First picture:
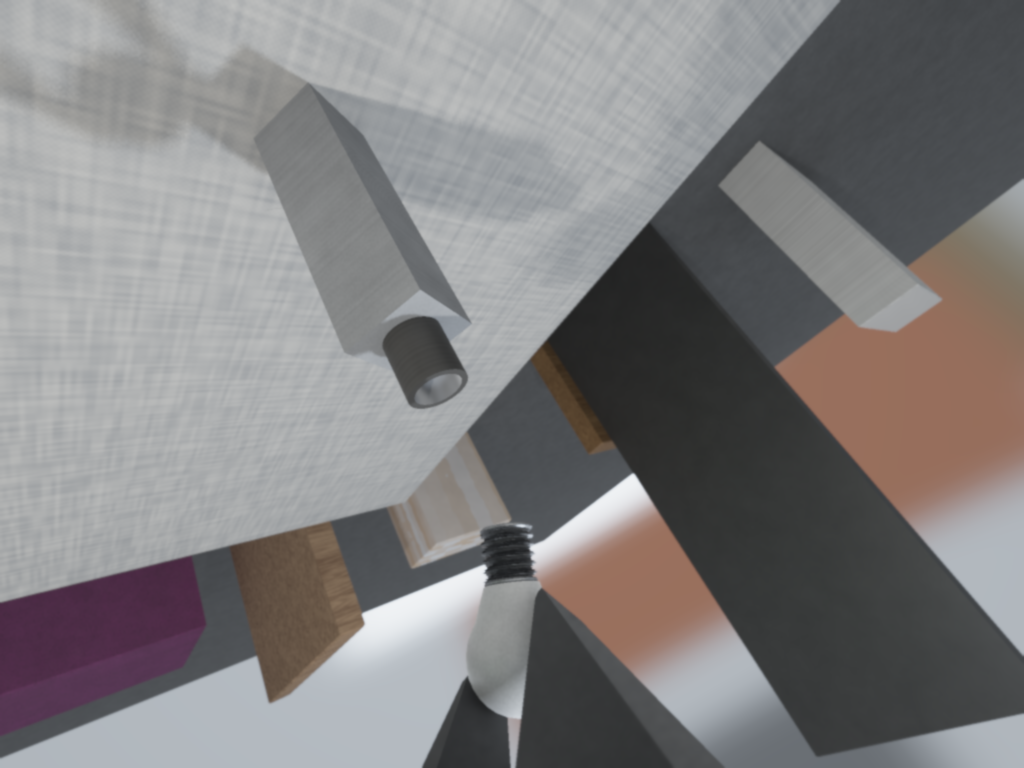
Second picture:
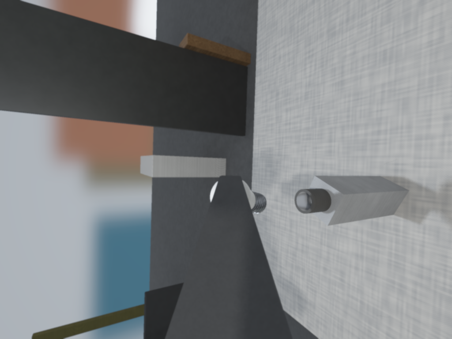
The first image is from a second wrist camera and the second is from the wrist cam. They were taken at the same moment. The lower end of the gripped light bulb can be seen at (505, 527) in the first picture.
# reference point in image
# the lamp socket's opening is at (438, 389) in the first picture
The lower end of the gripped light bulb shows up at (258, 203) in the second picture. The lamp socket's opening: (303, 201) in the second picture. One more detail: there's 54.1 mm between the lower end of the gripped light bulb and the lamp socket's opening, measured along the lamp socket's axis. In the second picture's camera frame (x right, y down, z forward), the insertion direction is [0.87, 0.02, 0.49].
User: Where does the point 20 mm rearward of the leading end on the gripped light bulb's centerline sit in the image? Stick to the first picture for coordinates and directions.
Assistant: (512, 595)
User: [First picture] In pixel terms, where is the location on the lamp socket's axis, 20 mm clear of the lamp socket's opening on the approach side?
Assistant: (461, 436)
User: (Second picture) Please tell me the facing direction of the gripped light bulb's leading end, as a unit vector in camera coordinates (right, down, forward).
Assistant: [0.67, 0.23, 0.71]
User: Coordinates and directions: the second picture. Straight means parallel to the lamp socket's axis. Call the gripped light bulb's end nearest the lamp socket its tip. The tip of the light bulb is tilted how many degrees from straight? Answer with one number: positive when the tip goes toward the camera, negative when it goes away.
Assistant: -19°
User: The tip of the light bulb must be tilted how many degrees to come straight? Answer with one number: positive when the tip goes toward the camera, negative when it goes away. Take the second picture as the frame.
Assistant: +19°
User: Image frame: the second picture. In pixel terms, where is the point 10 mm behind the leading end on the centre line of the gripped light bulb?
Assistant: (251, 201)
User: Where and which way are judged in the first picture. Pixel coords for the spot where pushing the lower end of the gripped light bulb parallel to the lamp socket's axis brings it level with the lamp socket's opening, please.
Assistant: (437, 391)
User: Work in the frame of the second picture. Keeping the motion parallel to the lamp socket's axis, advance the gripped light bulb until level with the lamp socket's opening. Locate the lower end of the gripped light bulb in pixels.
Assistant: (303, 200)
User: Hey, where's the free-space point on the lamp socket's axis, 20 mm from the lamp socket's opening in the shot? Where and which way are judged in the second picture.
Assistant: (288, 202)
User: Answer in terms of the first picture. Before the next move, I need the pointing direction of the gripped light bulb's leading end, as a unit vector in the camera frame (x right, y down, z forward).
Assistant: [-0.11, -0.89, 0.45]
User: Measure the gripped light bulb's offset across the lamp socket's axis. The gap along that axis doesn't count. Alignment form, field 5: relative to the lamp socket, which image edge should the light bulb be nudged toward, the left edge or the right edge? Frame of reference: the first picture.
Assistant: Right edge
